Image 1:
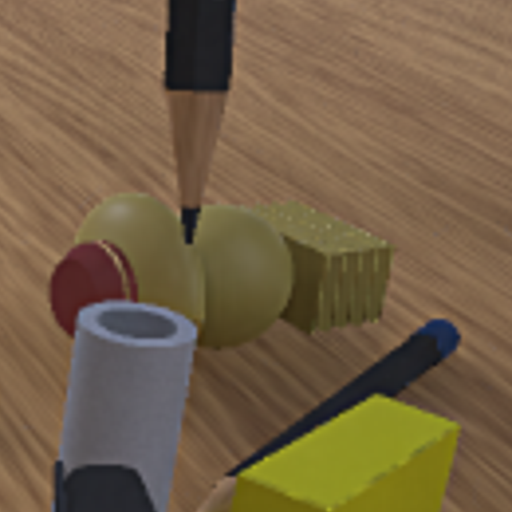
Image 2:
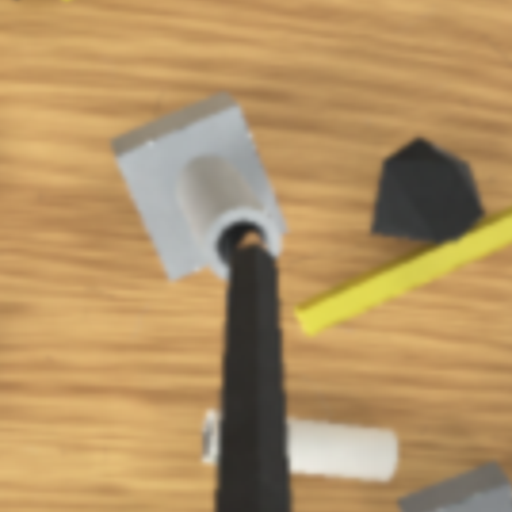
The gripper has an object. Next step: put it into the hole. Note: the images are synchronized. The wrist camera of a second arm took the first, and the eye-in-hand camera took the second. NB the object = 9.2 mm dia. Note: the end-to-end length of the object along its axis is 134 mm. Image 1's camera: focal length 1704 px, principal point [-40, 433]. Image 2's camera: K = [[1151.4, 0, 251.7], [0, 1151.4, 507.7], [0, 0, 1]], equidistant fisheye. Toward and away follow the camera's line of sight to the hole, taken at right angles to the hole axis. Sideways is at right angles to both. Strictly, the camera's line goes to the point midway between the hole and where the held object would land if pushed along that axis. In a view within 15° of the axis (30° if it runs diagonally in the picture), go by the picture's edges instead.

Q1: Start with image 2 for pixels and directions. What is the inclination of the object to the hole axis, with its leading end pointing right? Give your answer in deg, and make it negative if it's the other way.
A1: 9

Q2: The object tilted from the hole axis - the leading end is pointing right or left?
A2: Right

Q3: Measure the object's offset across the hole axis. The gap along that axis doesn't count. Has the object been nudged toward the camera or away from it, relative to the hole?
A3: Toward it

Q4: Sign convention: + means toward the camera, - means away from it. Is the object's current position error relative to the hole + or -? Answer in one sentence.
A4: The error is +.

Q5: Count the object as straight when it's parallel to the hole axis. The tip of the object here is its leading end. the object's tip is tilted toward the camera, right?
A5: no
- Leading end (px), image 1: [188, 244]
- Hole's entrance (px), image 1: [137, 323]
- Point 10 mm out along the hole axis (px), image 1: [148, 250]
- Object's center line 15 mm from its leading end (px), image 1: [195, 126]
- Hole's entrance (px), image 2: [242, 245]
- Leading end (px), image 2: [252, 232]
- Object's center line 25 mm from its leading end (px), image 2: [252, 277]
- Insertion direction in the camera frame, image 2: [-0.18, -0.51, 0.84]
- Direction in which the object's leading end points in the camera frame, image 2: [0.00, -0.52, 0.86]
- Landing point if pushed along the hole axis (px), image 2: [242, 216]
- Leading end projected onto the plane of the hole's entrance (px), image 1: [176, 319]

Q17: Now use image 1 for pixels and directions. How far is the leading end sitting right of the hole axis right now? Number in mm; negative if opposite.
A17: 4.9

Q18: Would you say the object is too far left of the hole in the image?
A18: No
